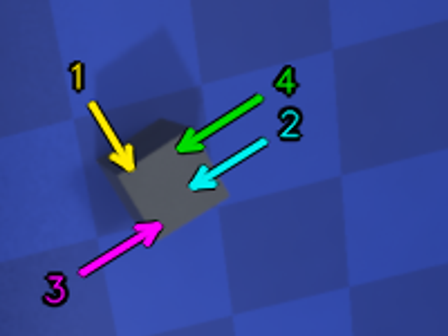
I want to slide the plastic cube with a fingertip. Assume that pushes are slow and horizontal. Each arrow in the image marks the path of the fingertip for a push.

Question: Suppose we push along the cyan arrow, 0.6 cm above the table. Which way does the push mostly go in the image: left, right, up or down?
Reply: left

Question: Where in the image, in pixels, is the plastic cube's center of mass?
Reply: [159, 177]

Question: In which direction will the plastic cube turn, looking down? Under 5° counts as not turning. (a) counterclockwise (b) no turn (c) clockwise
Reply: c
